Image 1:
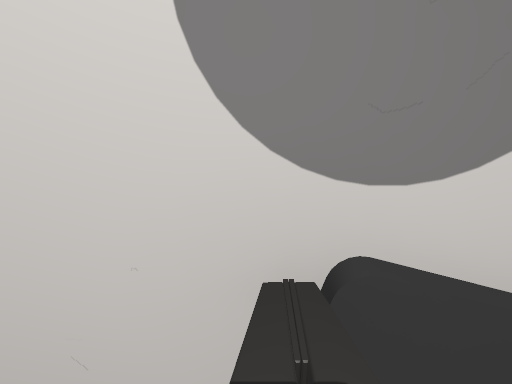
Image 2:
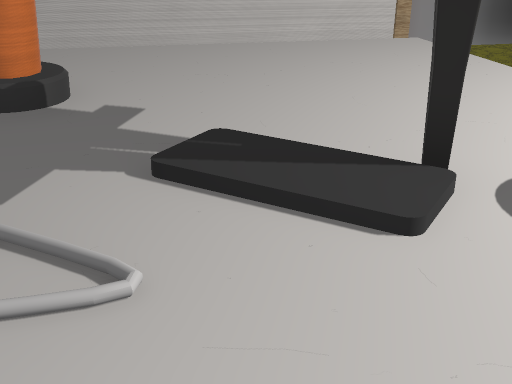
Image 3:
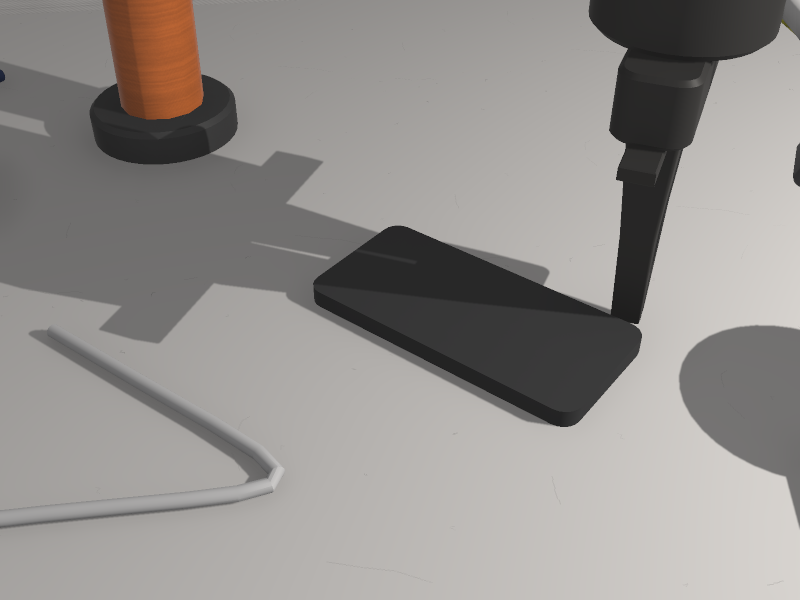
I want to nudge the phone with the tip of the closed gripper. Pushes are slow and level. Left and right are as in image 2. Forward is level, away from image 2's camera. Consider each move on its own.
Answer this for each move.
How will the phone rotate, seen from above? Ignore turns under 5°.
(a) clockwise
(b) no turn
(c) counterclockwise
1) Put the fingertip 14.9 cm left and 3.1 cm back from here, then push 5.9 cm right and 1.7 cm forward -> a
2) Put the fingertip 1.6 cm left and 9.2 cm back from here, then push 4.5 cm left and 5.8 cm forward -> b
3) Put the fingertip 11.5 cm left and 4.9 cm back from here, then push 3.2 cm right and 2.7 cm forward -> b
